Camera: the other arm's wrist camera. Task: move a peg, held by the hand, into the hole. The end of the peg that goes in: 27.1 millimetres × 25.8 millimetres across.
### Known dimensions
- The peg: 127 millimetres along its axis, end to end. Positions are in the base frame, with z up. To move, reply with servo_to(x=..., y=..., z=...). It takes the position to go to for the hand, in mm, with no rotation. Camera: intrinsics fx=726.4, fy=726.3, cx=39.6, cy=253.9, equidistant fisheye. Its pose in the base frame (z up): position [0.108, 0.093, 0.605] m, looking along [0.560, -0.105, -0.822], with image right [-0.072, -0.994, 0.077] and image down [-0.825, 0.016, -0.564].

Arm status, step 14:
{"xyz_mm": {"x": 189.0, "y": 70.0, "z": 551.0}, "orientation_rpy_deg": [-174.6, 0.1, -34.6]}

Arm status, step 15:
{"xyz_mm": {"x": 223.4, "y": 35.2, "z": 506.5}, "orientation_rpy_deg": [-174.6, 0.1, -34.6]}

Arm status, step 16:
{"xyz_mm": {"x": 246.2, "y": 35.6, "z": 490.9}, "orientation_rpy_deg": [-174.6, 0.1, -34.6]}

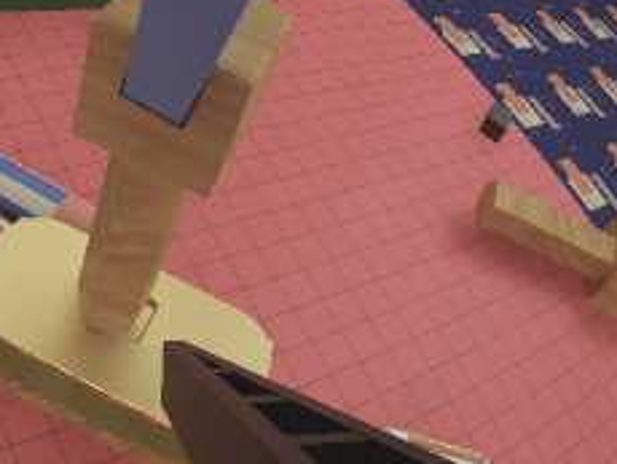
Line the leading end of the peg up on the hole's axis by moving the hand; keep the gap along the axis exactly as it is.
servo_to(x=245.0, y=32.6, z=490.9)
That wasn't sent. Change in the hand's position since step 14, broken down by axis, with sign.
{"x": 57.2, "y": -34.4, "z": -60.1}
